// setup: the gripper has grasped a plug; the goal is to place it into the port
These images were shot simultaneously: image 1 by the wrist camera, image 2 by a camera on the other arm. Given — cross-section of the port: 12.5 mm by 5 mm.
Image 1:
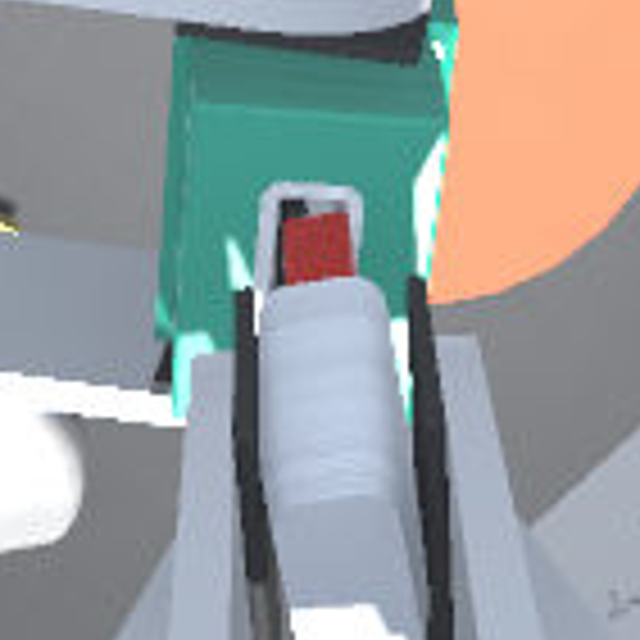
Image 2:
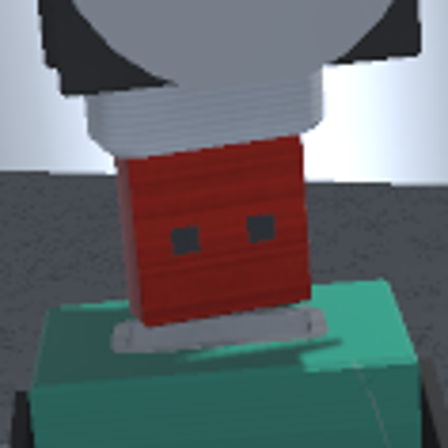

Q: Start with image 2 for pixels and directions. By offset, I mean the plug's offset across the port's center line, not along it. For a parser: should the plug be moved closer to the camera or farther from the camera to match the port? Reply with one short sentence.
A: It should be moved closer to the camera.

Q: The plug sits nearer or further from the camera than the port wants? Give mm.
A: Further, 2 mm.

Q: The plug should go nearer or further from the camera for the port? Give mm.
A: Nearer, 2 mm.
